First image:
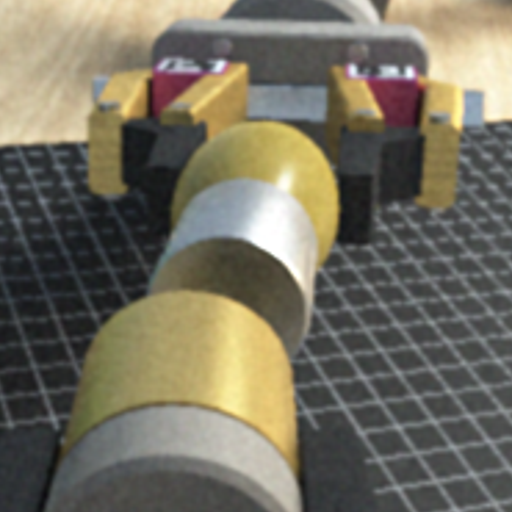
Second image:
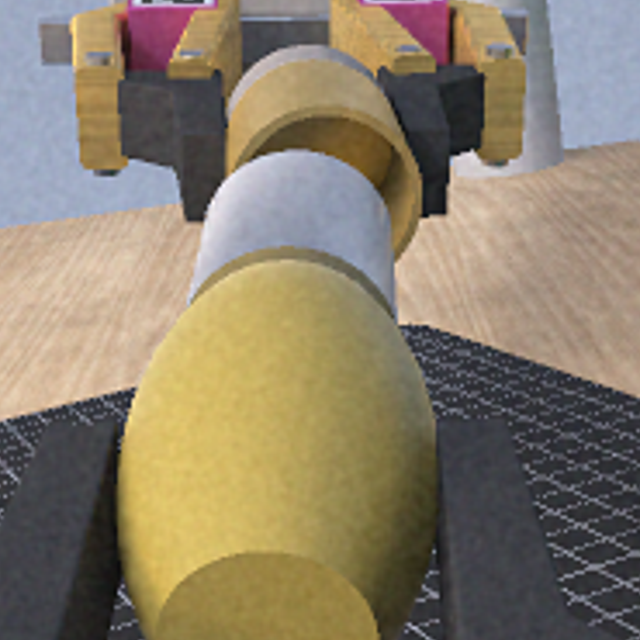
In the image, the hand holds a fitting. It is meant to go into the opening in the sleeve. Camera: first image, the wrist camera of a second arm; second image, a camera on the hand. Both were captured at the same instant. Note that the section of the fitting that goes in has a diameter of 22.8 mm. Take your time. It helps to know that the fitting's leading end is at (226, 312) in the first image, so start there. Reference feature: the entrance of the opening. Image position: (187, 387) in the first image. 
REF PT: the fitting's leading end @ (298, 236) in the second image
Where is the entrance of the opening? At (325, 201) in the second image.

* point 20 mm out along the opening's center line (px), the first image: (193, 318)
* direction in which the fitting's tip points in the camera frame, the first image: [-0.09, 0.37, -0.92]
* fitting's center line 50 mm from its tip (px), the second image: (281, 452)
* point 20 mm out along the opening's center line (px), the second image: (337, 251)
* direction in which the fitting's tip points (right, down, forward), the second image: [0.01, -0.47, 0.88]
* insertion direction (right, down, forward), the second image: [-0.08, -0.40, 0.91]
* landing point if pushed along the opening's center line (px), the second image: (290, 190)
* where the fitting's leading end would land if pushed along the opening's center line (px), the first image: (224, 376)
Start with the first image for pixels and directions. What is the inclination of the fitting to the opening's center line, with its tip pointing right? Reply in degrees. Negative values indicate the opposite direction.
-5
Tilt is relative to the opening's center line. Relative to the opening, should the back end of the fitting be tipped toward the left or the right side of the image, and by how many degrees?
Toward the left side, 5 degrees
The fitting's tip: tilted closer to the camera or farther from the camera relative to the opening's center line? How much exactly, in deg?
closer, 4°
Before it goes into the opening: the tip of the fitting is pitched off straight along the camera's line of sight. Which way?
Toward the lens
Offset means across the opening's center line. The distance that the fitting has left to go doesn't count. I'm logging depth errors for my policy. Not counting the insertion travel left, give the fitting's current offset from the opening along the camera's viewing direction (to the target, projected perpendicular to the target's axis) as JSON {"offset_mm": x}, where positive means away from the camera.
{"offset_mm": -1.9}
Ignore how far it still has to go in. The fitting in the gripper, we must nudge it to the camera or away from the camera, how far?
Away from the camera, 1.9 mm.
